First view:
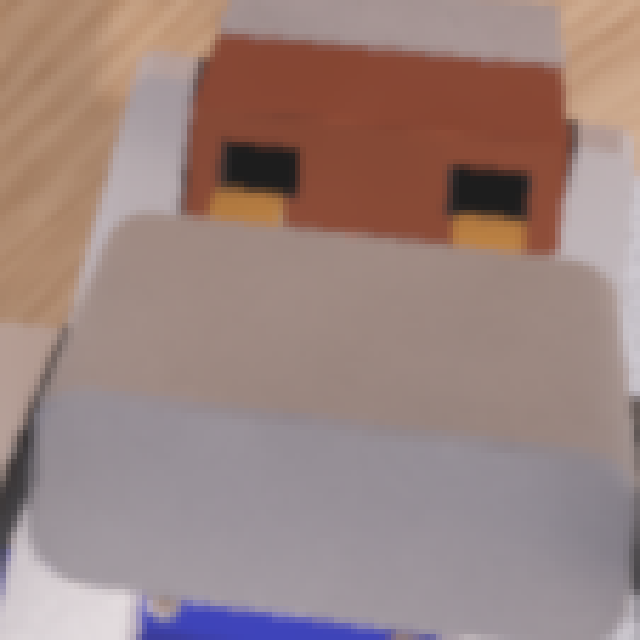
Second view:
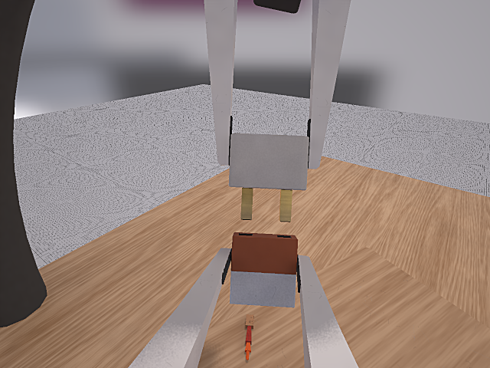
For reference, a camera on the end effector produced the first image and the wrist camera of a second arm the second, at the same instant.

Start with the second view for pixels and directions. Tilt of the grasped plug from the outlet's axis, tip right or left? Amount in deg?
0 degrees

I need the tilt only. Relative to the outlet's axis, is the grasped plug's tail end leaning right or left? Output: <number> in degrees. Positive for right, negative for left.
0

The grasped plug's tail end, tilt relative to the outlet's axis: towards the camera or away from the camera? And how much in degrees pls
0 degrees
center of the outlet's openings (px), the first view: x=373, y=182
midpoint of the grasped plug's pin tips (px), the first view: x=367, y=222
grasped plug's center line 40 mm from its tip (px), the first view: x=334, y=463
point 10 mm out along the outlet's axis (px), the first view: x=366, y=229
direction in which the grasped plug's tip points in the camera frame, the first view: [0.16, -0.27, 0.95]
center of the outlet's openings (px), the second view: x=264, y=235
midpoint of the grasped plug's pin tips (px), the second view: x=265, y=220
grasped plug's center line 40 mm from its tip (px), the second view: x=268, y=150
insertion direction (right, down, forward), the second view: [-0.04, 1.00, 0.02]
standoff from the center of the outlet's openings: 8.6 mm
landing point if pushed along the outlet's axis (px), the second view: x=264, y=235
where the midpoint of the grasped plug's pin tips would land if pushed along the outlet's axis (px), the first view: x=373, y=182
